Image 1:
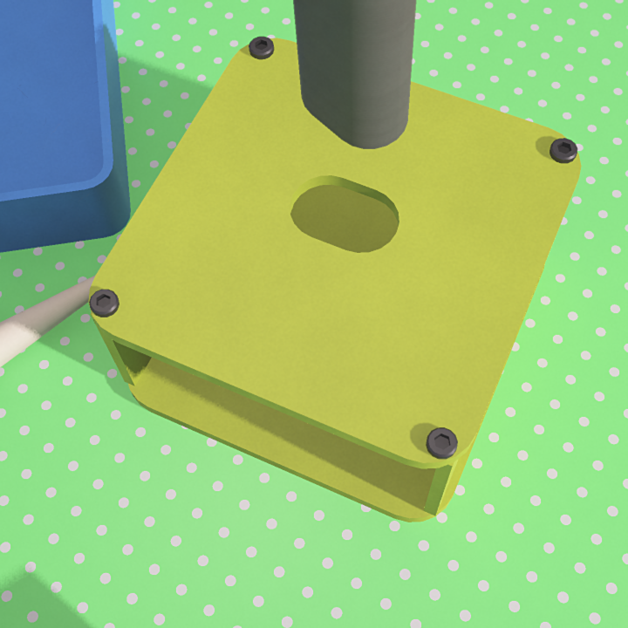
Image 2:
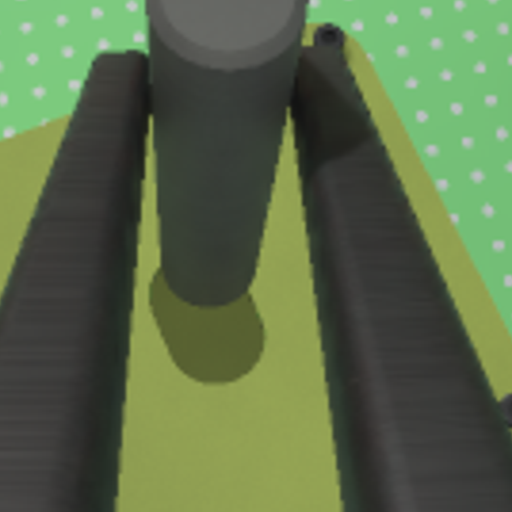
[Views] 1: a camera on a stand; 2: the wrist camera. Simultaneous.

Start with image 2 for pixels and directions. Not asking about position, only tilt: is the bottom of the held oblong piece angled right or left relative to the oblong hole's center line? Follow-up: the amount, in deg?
left, 1°

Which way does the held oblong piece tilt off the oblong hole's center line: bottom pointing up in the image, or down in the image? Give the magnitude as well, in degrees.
0°

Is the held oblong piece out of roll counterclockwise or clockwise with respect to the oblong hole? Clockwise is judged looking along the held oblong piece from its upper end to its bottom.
clockwise

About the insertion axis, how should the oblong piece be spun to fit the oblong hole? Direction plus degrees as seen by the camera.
CCW 22°

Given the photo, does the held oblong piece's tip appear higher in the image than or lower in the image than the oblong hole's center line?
higher
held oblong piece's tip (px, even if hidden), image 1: [354, 109]
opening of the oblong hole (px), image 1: [344, 213]
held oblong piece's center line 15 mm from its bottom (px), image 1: [353, 54]
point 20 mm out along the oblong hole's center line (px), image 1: [344, 160]
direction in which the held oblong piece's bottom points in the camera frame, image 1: [0.04, 0.44, 0.90]
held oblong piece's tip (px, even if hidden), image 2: [208, 237]
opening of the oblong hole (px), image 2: [206, 316]
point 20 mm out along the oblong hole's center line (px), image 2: [205, 288]
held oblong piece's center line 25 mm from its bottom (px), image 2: [211, 185]
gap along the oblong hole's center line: 3.96 cm
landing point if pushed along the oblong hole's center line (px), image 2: [209, 299]
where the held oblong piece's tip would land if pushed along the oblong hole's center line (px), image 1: [351, 222]
